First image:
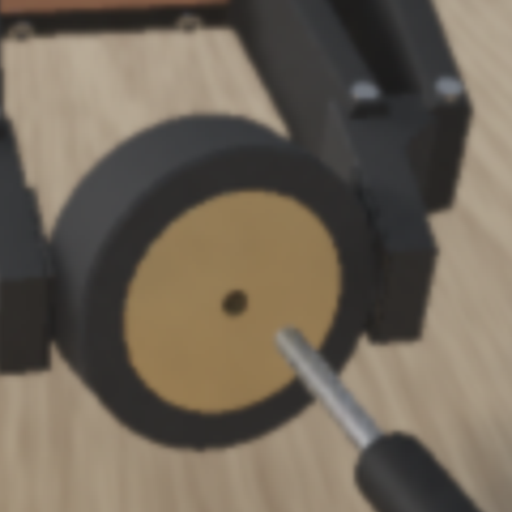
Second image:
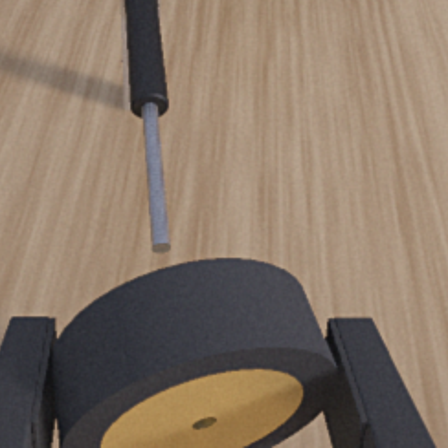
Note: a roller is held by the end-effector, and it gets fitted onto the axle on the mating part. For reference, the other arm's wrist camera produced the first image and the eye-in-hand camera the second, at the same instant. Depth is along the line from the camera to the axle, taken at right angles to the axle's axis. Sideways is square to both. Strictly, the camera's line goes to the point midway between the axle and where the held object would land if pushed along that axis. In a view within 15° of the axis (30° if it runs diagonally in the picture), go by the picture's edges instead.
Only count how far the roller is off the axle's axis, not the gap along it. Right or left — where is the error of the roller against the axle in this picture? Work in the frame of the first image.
Left
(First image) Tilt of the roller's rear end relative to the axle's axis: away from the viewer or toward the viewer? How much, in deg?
toward, 7°
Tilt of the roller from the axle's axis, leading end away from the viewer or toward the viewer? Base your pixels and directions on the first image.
away
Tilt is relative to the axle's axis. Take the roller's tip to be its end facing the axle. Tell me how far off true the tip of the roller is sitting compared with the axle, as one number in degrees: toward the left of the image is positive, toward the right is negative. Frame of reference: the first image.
-6°
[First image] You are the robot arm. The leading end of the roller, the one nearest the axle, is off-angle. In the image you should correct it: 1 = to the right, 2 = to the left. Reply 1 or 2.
2
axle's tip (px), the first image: [288, 339]
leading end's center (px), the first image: [234, 303]
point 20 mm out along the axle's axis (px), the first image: [247, 289]
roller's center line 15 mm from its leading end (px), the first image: [194, 267]
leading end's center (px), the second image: [181, 332]
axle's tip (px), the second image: [161, 248]
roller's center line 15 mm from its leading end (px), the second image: [201, 413]
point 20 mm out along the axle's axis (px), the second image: [169, 341]
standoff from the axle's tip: 18 mm
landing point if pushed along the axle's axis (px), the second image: [173, 250]
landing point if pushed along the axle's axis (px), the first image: [270, 349]
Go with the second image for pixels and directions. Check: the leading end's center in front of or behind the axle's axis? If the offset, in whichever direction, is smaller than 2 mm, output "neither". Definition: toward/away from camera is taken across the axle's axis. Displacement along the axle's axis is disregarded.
neither
